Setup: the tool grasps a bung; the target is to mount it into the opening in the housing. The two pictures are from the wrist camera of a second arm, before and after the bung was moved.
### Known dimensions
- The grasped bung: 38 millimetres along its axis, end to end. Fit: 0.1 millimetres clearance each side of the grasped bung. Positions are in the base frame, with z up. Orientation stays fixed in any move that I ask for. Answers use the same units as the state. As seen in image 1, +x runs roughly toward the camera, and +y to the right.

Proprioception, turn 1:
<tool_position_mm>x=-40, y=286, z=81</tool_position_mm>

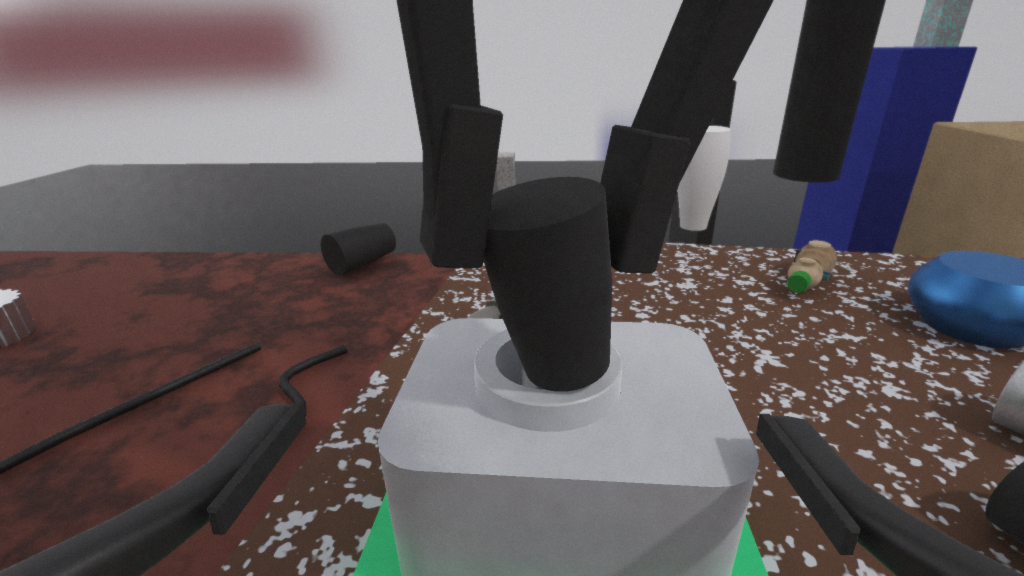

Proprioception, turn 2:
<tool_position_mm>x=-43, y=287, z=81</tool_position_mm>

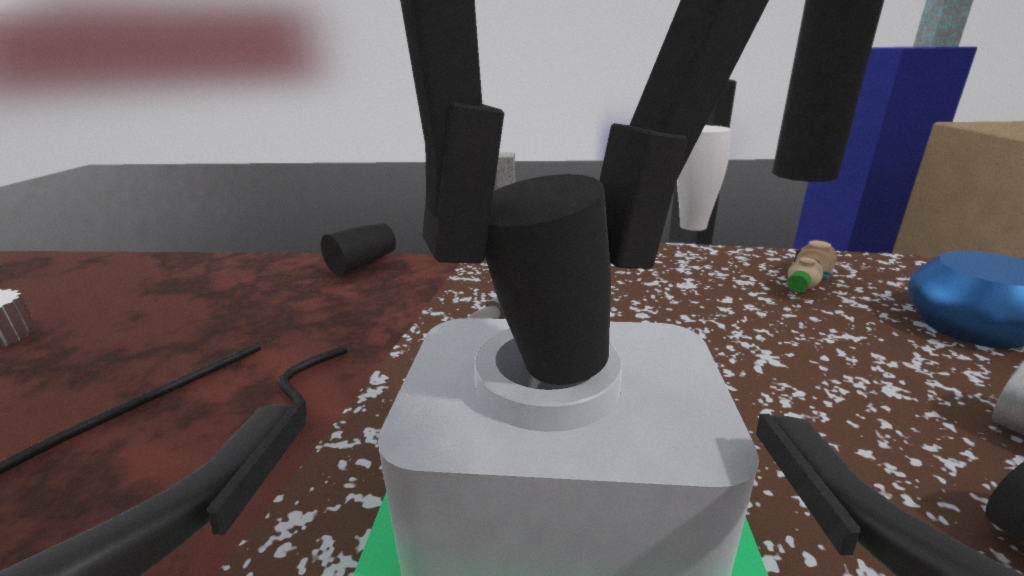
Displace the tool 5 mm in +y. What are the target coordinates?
x=-43, y=292, z=81
